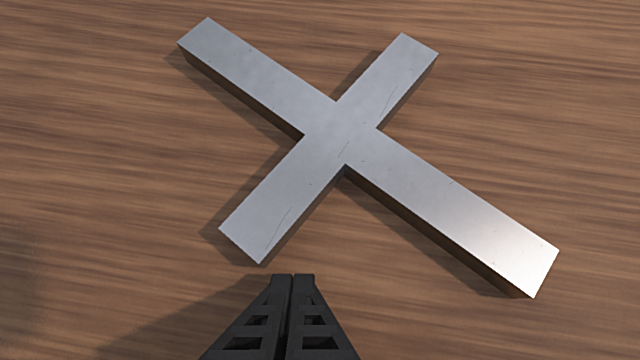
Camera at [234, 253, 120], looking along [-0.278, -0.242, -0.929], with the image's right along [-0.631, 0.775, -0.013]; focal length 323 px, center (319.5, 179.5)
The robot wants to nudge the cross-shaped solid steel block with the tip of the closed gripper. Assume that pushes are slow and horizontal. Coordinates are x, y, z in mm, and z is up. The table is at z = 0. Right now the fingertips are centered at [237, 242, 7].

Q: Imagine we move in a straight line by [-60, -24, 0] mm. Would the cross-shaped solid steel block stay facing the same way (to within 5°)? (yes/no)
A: yes
